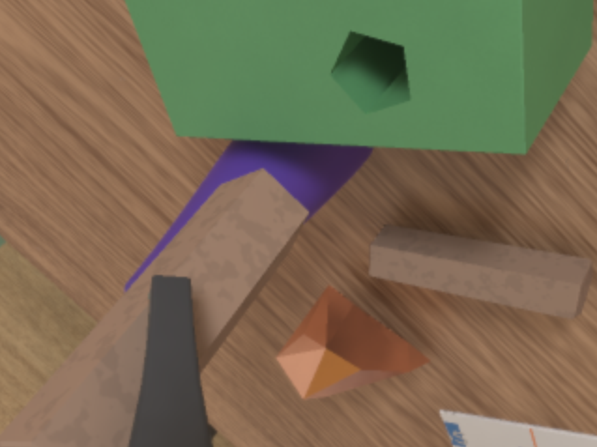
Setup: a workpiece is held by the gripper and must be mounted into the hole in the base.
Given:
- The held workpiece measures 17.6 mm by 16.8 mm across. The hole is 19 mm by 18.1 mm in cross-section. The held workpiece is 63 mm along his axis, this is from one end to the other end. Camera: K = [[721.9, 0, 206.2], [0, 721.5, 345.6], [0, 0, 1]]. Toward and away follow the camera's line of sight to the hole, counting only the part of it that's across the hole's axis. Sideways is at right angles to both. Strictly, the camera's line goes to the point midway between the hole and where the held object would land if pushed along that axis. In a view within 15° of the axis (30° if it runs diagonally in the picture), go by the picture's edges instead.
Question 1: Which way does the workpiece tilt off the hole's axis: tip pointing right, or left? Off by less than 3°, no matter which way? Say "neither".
neither
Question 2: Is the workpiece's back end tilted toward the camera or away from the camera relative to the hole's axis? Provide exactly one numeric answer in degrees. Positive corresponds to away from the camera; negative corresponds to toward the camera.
-3
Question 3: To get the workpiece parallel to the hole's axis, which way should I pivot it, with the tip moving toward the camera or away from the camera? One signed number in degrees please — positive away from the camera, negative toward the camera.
-3
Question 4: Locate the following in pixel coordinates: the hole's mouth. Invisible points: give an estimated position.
(371, 74)
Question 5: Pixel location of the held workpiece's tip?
(265, 208)
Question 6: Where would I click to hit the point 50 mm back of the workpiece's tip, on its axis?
(102, 411)
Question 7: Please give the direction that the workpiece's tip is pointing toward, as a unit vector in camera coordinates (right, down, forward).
[0.51, -0.68, 0.52]
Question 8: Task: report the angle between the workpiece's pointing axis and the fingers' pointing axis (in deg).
33°
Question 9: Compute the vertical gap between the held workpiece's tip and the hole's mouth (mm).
46 mm
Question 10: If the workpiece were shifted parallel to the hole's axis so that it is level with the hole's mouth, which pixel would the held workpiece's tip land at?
(377, 78)
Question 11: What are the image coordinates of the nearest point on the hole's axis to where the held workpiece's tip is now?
(258, 204)
